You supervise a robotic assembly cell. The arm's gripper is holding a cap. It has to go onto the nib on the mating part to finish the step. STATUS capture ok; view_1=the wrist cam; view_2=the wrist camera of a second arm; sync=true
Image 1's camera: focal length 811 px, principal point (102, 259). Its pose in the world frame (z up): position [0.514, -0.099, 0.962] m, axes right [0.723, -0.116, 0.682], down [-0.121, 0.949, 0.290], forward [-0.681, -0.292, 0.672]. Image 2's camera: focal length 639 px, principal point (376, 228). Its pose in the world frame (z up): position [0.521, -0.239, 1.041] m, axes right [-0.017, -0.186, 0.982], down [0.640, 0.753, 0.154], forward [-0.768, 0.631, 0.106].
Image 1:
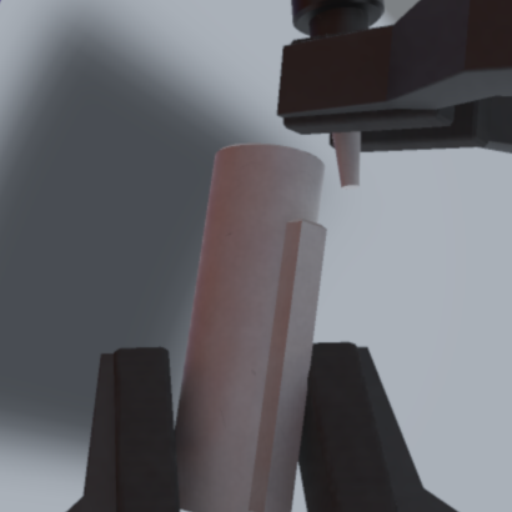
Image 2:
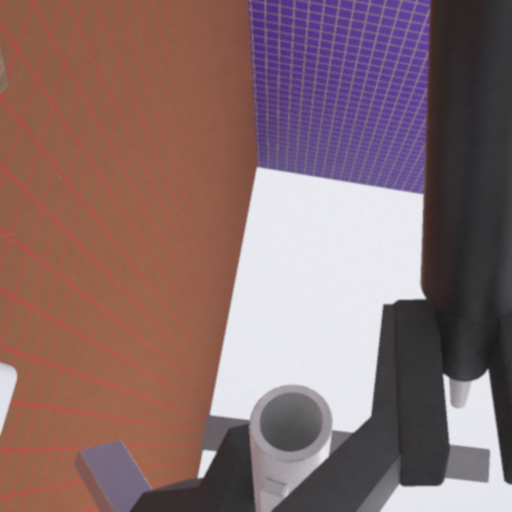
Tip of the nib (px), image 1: (350, 187)
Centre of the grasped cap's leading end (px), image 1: (269, 160)
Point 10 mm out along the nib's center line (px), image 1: (355, 250)
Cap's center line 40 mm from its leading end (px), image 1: (226, 475)
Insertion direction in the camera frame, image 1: [-0.03, -0.99, 0.15]
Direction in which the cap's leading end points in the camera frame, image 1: [0.16, -0.98, 0.15]
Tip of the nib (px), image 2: (458, 401)
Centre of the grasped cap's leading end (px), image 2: (291, 421)
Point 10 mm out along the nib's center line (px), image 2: (454, 434)
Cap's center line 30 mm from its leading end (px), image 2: (289, 487)
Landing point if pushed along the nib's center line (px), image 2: (290, 416)
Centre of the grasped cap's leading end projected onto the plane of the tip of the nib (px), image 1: (269, 149)
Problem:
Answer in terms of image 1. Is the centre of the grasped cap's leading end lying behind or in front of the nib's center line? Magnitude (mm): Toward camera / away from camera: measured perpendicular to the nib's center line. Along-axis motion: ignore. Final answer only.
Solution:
In front, 26.2 mm
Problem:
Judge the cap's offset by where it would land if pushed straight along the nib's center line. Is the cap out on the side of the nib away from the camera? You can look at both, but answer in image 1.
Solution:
No
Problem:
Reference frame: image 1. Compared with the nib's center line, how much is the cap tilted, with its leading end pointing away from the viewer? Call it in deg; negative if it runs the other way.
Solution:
+3
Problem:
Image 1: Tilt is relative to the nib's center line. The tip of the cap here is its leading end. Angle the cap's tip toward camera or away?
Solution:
toward
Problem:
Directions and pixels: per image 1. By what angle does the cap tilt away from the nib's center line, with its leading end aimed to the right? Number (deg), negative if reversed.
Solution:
+10
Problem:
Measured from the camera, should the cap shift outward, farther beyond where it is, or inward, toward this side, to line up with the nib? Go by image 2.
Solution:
Outward
